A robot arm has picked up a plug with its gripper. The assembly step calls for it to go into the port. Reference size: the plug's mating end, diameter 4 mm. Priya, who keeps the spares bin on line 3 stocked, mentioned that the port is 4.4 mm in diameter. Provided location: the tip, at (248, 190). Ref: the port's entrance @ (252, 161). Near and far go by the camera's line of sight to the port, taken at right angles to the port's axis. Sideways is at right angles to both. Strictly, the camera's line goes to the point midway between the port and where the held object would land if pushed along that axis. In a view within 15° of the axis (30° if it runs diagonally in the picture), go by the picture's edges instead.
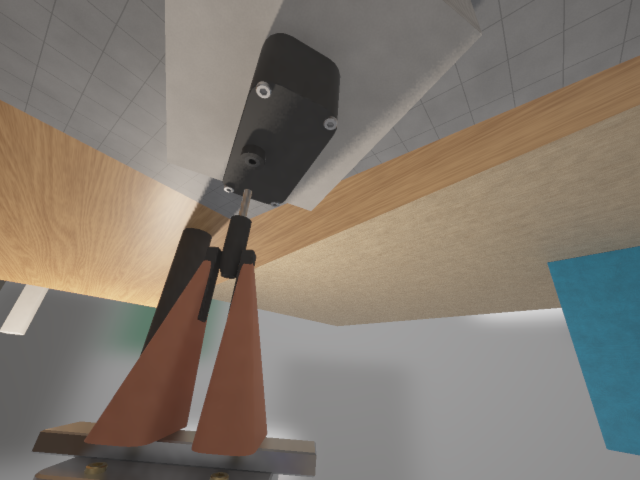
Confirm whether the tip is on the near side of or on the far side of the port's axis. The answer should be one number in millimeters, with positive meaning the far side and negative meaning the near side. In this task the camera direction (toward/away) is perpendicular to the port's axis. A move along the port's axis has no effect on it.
-2.1
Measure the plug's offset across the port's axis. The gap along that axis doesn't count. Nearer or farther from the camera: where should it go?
farther
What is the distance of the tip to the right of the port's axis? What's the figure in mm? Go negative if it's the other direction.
1.5
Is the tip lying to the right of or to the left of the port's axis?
right
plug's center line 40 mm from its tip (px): (231, 262)
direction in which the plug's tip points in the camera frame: [0.07, -0.90, 0.44]
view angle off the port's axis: 50.5°
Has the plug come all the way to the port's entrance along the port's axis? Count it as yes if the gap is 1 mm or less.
no
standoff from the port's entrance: 20.4 mm
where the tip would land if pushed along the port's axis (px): (255, 160)
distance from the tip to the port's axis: 2.6 mm
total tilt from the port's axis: 0.0°
